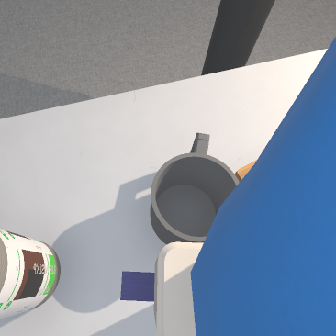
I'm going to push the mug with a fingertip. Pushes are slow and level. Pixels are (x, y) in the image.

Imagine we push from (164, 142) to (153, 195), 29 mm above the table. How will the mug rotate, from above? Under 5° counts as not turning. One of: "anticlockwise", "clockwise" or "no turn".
anticlockwise
